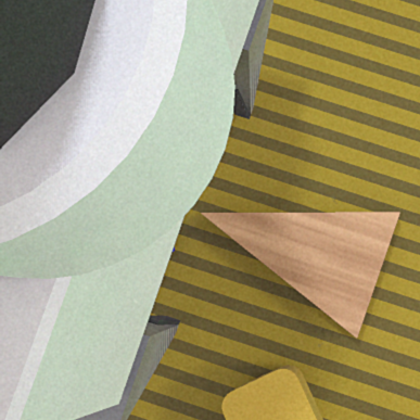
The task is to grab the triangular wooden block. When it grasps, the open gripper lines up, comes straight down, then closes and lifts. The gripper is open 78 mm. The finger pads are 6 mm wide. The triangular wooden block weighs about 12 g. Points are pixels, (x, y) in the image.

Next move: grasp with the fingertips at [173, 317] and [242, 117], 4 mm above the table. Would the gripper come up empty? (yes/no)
no
